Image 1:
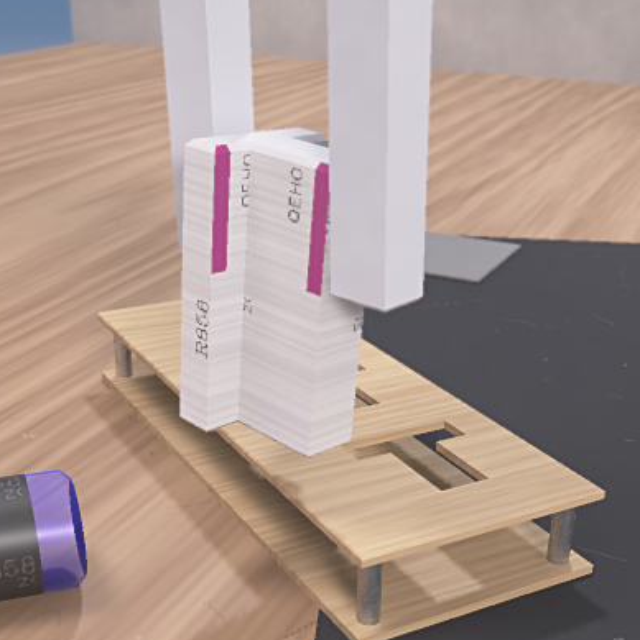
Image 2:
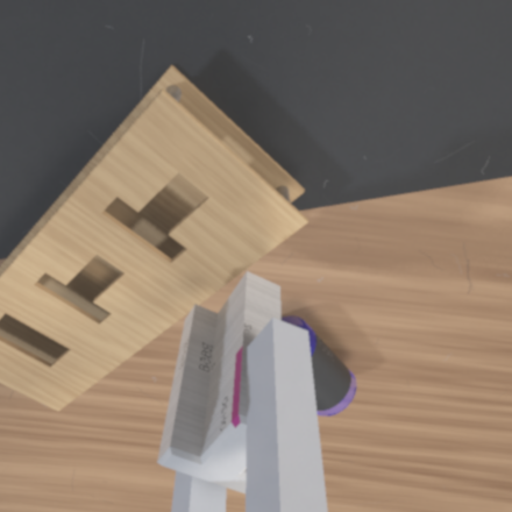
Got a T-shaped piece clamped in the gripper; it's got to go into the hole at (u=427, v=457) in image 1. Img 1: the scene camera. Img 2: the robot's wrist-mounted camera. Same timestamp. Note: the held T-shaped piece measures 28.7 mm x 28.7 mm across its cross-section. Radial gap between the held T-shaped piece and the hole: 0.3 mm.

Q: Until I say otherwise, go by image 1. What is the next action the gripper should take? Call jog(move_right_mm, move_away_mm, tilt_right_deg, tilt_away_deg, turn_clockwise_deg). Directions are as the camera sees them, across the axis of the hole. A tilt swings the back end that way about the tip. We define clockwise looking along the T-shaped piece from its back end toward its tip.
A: jog(32.0, 18.2, -3, 0, 17)
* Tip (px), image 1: (279, 428)
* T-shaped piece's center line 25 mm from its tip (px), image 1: (286, 311)
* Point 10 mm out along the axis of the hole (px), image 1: (430, 416)
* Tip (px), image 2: (242, 306)
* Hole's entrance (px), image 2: (164, 213)
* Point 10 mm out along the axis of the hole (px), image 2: (159, 231)
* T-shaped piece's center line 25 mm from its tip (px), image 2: (238, 362)
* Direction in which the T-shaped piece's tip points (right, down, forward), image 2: [0.07, -0.61, 0.79]
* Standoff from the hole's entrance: 14.6 mm
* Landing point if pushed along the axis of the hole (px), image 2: (243, 277)
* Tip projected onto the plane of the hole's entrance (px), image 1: (279, 490)
